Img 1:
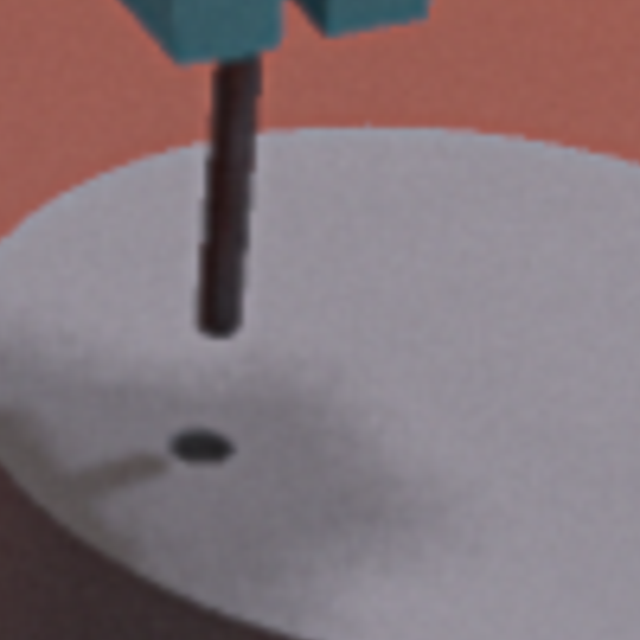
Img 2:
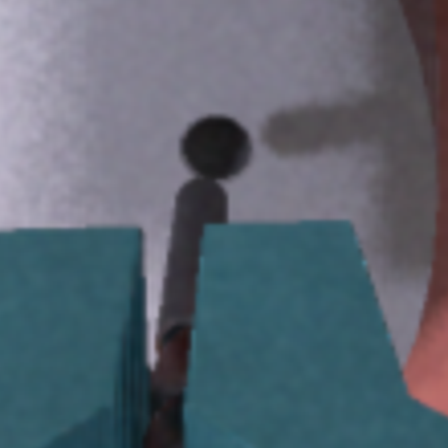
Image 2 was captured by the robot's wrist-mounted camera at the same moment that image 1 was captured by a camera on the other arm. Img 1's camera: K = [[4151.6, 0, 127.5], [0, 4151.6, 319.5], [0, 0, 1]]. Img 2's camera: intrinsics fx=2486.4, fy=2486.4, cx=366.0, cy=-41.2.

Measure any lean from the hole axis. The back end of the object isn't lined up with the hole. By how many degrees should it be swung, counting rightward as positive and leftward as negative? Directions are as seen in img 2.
-2°

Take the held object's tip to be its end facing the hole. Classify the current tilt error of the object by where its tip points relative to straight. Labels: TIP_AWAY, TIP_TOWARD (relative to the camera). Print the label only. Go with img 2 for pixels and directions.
TIP_AWAY

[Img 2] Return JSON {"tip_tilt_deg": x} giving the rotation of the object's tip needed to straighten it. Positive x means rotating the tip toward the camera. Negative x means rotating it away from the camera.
{"tip_tilt_deg": 3}

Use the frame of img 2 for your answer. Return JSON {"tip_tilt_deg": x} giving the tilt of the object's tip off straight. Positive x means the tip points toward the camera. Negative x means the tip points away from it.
{"tip_tilt_deg": -3}
